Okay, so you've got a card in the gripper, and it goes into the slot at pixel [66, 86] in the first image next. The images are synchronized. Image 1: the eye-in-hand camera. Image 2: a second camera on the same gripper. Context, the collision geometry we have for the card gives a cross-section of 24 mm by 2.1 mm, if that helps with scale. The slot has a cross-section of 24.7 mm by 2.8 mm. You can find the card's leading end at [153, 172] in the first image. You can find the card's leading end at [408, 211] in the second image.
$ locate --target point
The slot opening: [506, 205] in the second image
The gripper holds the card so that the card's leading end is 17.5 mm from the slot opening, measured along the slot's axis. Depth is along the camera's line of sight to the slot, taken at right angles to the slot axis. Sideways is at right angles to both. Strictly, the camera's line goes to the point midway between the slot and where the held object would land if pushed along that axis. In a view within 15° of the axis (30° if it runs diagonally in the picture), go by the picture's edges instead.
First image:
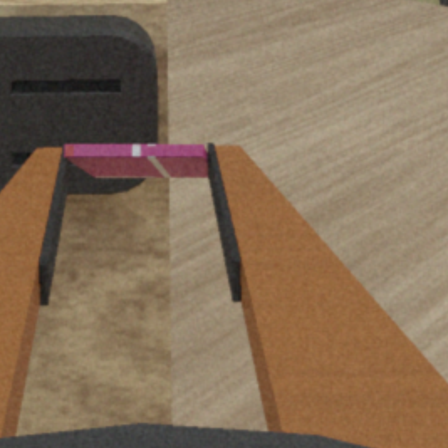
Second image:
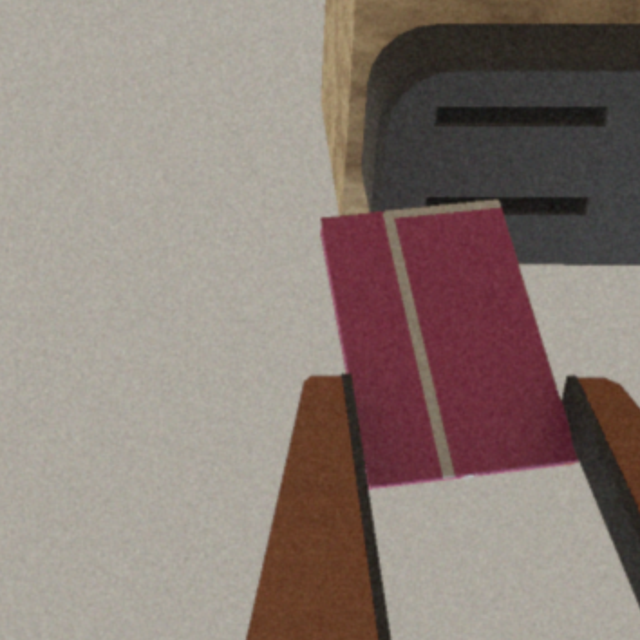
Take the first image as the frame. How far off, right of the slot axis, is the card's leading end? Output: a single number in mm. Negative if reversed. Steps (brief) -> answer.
Leading end at [153, 172], slot at [66, 86]
Gap along the axis ≈ 17.5 mm
Pushed straight in, it lands at [151, 138]
Its miss has a component of 89.8 px right
Scale that way ≈ 4.43 px/mm
Offset = 89.8 / 4.43 = 20.3 mm
Final answer: 20.3
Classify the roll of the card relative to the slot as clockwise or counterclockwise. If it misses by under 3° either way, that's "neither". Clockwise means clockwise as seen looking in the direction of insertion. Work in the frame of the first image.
neither
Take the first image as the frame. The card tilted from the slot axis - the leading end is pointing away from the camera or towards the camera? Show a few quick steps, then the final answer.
Leading end at [153, 172]
30 mm back along its center line: [134, 152]
If it were straight, that would be at [158, 251]
The difference has a component of 85.2 px towards the camera
At about 5.91 px/mm, that's 85.2 / 5.91 = 14.4 mm
Its rear end leans asin(14.4 / 30) = 29° that way, so its leading end points away from the camera
Final answer: Away
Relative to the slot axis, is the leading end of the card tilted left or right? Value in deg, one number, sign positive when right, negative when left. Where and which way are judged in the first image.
10
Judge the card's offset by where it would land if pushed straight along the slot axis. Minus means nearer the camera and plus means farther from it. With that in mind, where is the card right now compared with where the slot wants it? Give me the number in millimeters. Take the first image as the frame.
+10.0 mm
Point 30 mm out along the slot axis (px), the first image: [52, 140]
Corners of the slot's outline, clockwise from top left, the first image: [11, 81], [121, 79], [121, 92], [11, 94]
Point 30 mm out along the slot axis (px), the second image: [571, 350]
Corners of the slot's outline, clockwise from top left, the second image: [427, 198], [588, 198], [584, 213], [425, 213]
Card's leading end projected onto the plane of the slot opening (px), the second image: [388, 140]
